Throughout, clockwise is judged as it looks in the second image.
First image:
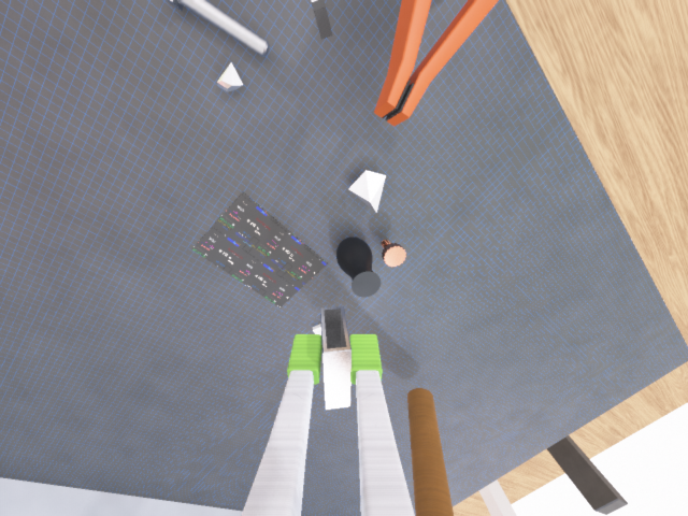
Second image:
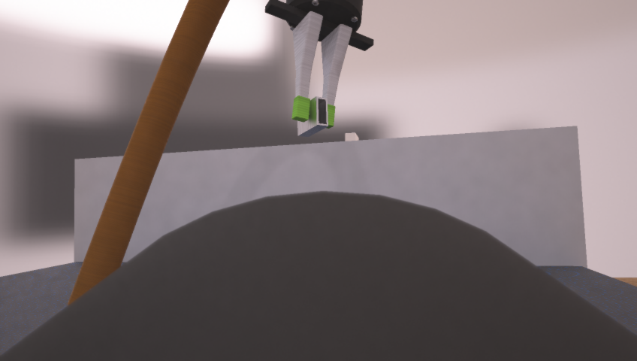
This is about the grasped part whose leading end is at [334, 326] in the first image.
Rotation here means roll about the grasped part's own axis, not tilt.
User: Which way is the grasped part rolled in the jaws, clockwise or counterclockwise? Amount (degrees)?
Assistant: 6.9° counterclockwise
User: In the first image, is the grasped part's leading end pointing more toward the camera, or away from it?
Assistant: toward
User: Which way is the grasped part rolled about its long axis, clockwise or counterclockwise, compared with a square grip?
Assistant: counterclockwise
